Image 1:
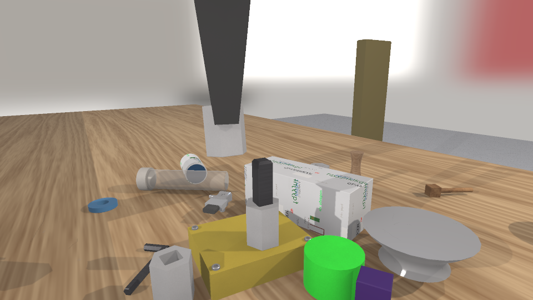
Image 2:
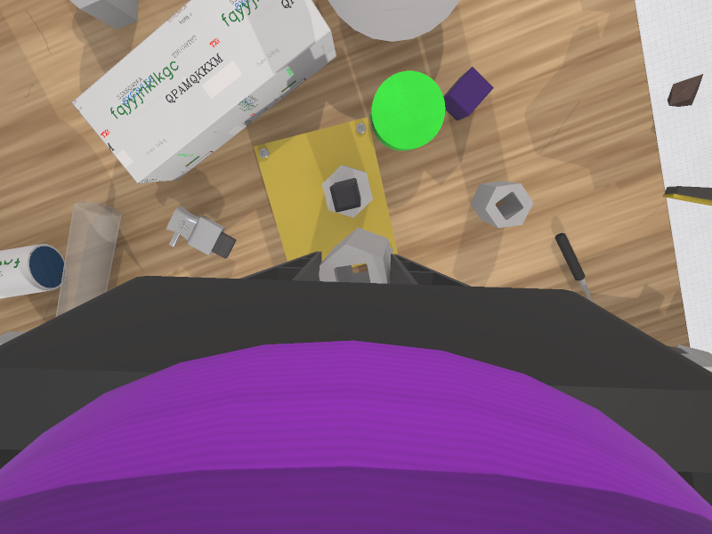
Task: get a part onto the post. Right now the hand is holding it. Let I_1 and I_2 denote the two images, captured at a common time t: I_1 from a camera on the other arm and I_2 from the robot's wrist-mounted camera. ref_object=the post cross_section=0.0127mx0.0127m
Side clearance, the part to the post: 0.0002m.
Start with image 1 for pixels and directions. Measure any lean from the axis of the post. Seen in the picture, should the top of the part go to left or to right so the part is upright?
right
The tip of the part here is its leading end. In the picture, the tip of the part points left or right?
right
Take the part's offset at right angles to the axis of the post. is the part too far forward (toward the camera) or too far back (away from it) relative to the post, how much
too far forward, 13.1 mm
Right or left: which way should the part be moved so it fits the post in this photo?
right
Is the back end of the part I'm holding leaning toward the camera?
No.
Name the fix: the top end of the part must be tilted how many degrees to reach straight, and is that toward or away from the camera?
7 degrees toward the camera
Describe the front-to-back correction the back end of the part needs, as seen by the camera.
Leaning toward the camera
